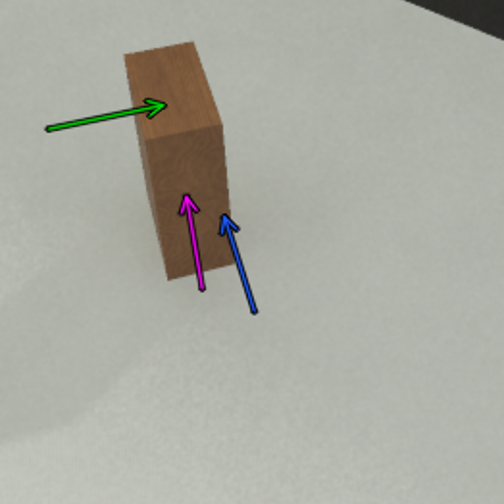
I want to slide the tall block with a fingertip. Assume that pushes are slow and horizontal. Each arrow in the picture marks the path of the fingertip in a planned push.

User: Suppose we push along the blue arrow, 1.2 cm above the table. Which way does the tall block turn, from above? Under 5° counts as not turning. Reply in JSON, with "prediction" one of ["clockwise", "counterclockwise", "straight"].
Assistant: {"prediction": "counterclockwise"}
